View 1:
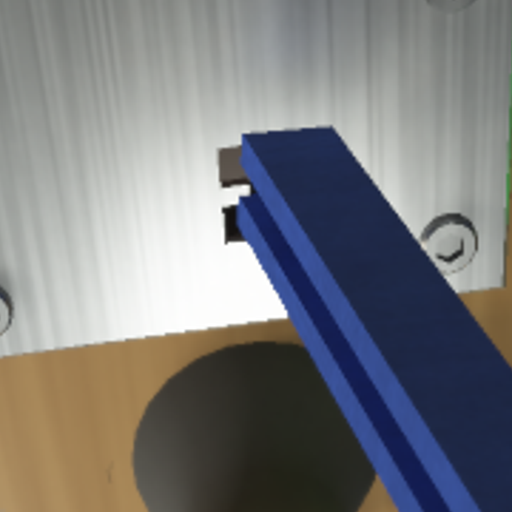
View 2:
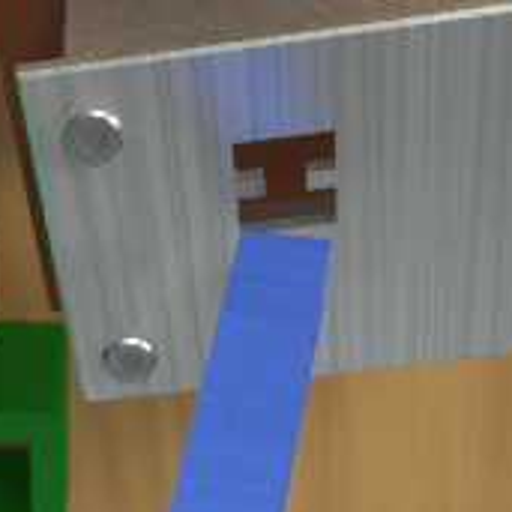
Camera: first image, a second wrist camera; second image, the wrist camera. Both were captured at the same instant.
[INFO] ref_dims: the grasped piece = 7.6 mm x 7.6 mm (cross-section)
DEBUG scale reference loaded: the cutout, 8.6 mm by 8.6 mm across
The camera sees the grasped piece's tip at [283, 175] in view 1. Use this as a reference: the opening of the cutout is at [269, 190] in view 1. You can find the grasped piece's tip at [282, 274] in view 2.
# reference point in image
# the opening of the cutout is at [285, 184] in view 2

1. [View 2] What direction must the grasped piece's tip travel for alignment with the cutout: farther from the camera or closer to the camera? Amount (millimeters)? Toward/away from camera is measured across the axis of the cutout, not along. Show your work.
View 2: tip at [282, 274], cutout at [285, 184]
View 1: tip at [283, 175], cutout at [269, 190]
Let g be the gap along the axis, d the offset away from view 2's camera, and s the offset to the right in view 2
s ≈ -1.0 mm
In view 2 it looks 6.9 mm out along the axis: 0.54 g + 0.84 d + 0.01 s = 6.9
In view 1 it looks -0.9 mm out along the axis: 0.38 g - 0.92 d - 0.08 s = -0.9
Solving: g = 6.8 mm, d = 3.9 mm
Answer: Closer, 3.9 mm

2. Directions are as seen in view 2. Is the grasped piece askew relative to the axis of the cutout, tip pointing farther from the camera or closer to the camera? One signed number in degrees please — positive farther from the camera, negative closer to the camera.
4

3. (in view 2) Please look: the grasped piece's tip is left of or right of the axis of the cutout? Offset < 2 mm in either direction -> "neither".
neither

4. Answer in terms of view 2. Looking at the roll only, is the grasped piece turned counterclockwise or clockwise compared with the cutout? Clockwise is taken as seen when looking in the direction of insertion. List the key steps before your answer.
Across its tip, its midline runs from [238, 269] to [326, 279]
Matched to the cutout, that would run from [238, 274] to [326, 273]
So it's rolled about 8° clockwise
Answer: Clockwise
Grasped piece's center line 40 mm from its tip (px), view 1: [449, 432]
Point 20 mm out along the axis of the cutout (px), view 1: [289, 292]
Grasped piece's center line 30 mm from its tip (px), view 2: [230, 506]
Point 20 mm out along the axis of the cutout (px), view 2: [300, 333]
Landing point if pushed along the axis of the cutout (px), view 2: [278, 226]
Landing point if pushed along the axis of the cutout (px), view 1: [276, 144]

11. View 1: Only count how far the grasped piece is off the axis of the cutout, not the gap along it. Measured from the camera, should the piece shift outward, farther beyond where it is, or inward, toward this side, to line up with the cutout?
Outward

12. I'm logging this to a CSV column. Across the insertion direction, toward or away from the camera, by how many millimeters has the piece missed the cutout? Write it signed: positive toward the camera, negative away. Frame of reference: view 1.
3.7
